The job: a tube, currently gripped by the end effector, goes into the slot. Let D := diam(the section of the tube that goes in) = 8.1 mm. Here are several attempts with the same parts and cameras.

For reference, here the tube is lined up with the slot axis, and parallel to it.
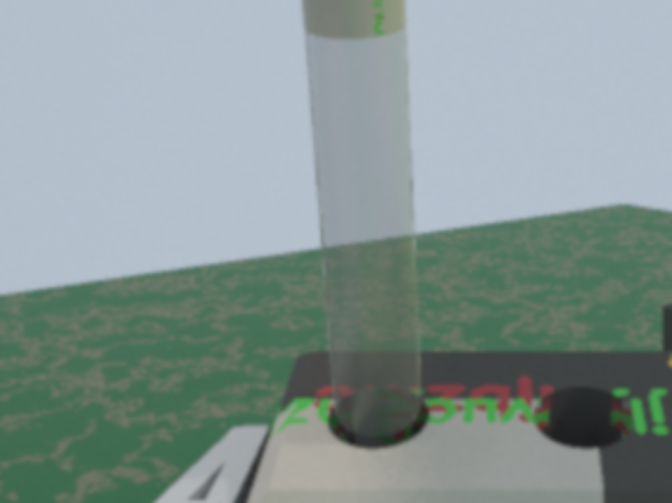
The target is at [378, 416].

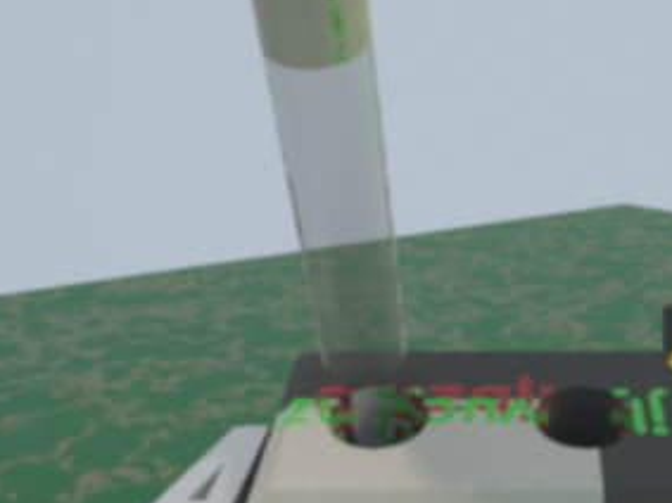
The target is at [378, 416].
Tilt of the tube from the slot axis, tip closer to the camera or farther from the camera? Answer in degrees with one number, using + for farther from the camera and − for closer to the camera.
18.9

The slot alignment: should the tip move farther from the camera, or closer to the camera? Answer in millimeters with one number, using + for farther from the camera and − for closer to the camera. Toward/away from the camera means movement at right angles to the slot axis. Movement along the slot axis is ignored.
-4.9

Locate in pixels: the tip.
[364, 354]

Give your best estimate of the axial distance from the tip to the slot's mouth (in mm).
3.8

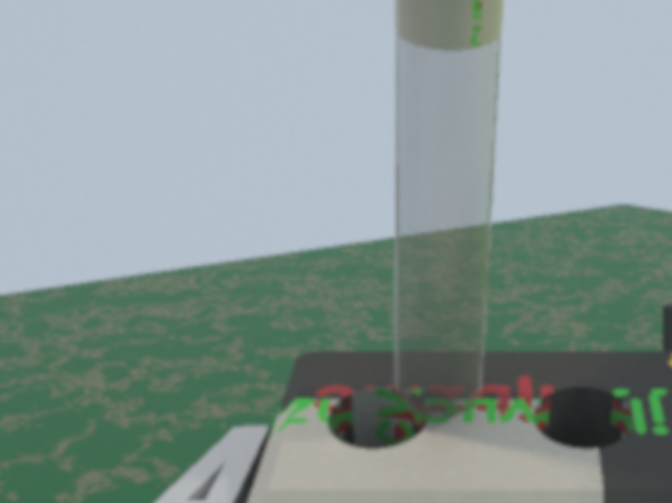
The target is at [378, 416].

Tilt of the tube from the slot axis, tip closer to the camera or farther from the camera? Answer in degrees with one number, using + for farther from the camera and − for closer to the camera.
8.5

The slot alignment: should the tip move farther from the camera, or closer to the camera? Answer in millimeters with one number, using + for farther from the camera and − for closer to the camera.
-0.9

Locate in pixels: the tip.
[439, 391]

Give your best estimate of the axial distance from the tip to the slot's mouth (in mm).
1.8

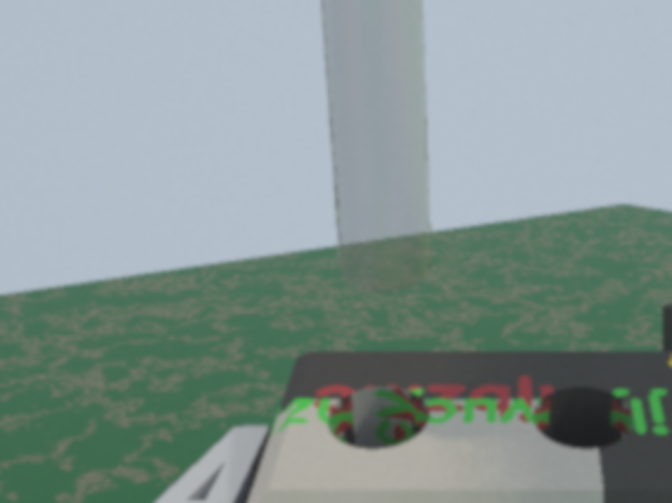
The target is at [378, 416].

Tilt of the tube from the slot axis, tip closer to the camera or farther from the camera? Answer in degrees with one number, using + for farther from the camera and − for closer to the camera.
-0.2

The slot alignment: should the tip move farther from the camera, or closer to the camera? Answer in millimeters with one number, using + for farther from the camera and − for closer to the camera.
-0.3

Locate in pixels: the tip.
[386, 271]

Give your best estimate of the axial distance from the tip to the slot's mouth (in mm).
15.2

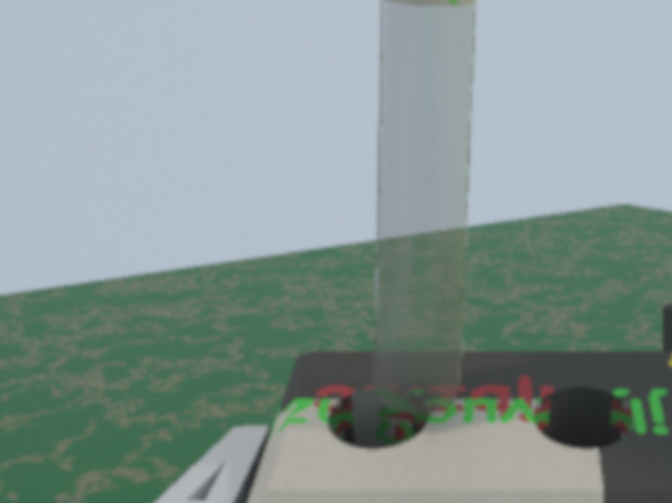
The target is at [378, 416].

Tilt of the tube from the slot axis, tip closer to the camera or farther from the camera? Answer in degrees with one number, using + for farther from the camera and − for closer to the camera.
-6.1

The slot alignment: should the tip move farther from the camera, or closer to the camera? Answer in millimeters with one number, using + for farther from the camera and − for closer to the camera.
-0.9

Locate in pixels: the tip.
[416, 394]

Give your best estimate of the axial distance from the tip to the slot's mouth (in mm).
1.5

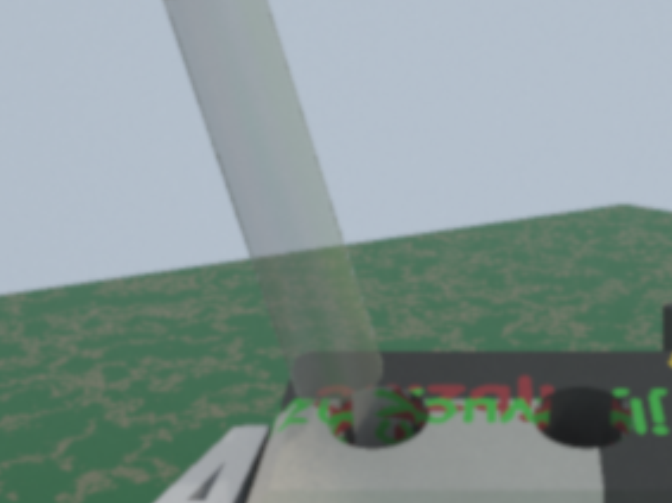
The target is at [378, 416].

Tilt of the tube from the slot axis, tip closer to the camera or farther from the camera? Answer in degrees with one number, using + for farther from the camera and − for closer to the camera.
-11.7

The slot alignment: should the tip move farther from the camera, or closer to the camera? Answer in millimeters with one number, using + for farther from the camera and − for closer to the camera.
0.7

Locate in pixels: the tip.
[342, 386]

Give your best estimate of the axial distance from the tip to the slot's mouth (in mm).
4.2

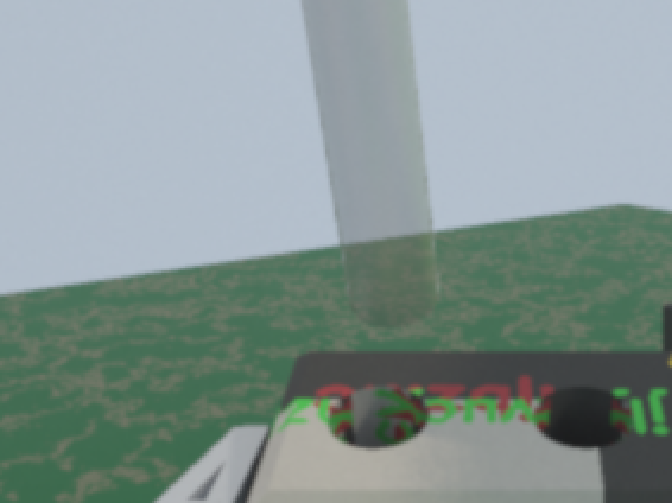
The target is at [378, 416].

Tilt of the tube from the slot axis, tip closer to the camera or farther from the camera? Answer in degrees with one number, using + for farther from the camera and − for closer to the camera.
5.2

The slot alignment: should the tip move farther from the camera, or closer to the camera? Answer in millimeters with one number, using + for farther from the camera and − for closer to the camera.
-0.6

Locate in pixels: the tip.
[395, 303]

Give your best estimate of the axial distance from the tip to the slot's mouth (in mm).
11.8

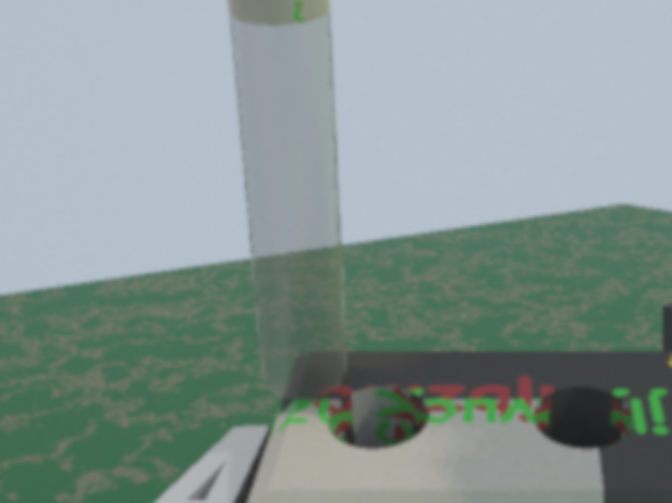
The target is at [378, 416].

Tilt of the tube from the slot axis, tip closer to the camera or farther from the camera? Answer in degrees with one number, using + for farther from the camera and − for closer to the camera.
4.1

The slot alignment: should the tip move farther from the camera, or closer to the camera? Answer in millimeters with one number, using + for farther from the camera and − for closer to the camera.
-5.9

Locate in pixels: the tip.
[305, 376]

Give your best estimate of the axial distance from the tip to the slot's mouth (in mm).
1.4
